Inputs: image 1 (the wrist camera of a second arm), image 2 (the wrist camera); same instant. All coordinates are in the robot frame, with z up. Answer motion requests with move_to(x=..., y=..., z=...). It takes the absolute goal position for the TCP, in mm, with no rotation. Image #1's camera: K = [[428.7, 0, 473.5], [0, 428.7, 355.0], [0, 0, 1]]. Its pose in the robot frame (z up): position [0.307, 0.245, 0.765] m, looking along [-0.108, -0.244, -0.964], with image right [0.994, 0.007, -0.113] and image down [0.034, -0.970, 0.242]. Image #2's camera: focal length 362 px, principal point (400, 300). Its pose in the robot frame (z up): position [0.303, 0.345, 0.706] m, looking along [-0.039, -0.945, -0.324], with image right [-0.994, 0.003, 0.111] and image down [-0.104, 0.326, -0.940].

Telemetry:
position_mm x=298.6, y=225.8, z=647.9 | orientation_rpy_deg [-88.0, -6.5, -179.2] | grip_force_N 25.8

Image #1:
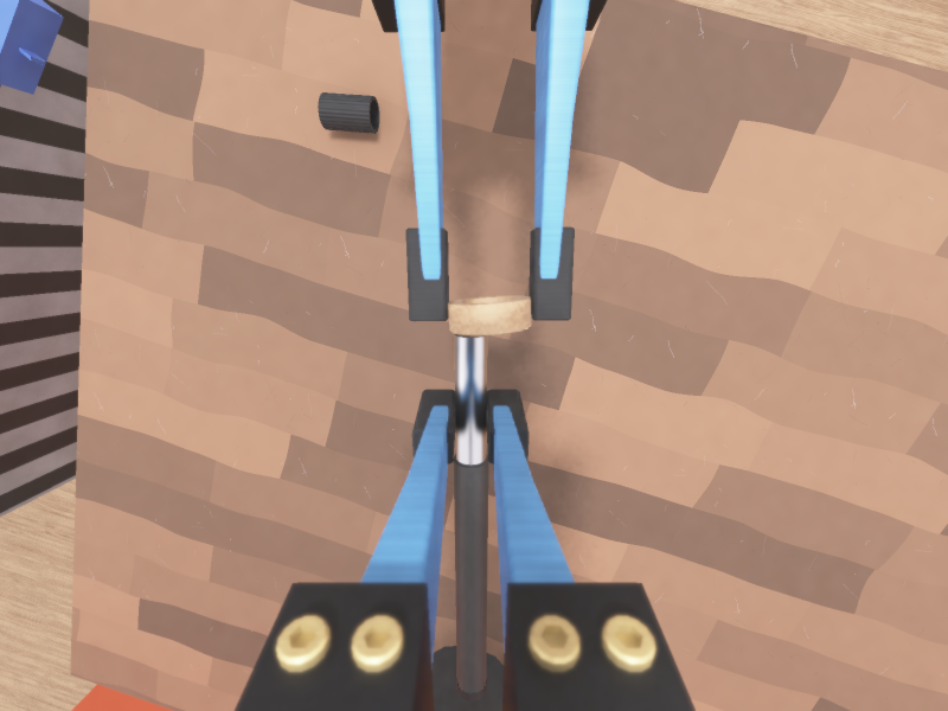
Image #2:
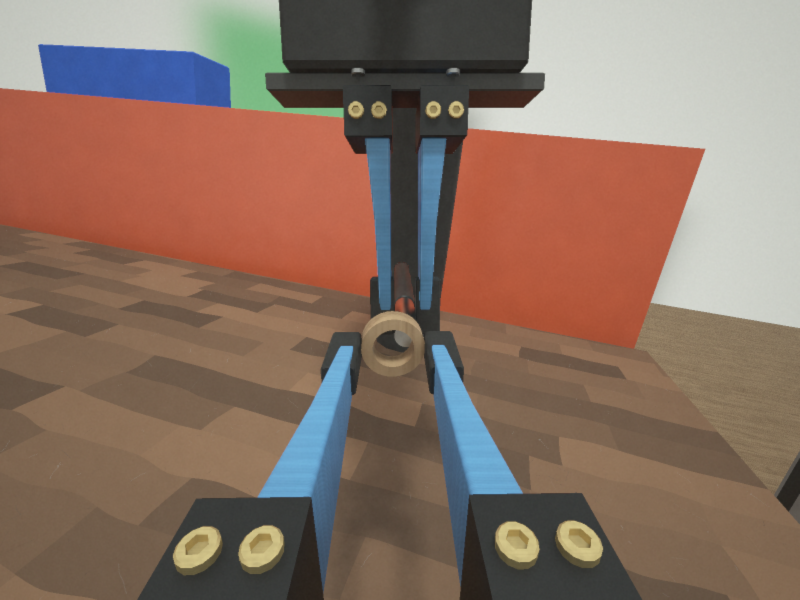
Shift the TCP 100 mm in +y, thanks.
move_to(x=298.6, y=325.8, z=647.9)
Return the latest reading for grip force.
25.8 N
